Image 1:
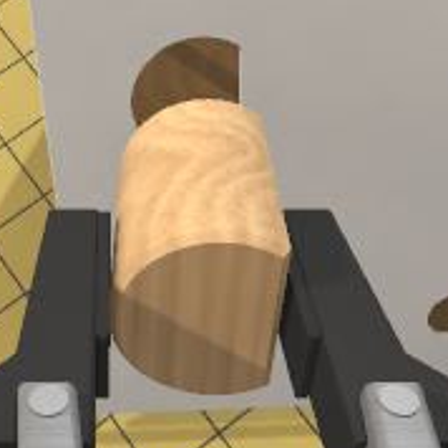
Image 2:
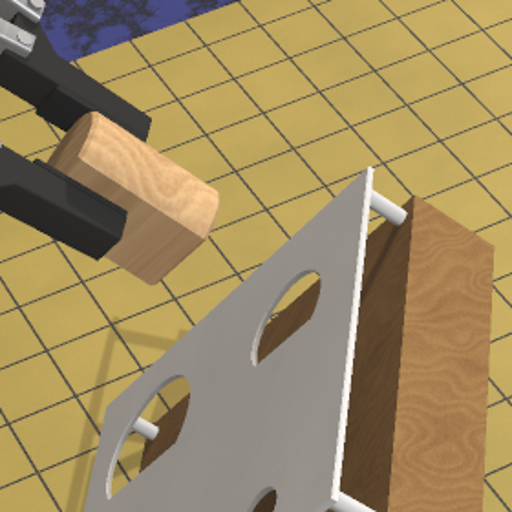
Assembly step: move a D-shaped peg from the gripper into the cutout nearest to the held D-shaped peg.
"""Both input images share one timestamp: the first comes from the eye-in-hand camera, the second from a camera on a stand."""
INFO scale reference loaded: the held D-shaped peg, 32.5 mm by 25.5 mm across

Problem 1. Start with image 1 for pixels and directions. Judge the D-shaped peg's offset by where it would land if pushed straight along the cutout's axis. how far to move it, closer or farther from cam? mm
farther, 4.2 mm
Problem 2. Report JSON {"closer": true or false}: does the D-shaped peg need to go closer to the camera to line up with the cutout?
{"closer": false}
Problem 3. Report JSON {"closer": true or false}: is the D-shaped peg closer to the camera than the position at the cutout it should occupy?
{"closer": true}
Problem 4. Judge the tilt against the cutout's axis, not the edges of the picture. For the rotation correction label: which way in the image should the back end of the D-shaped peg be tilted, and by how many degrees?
Right, 2.3°
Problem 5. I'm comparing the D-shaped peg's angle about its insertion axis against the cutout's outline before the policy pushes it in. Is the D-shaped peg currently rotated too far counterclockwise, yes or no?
No.
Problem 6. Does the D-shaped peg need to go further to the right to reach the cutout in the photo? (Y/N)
Y
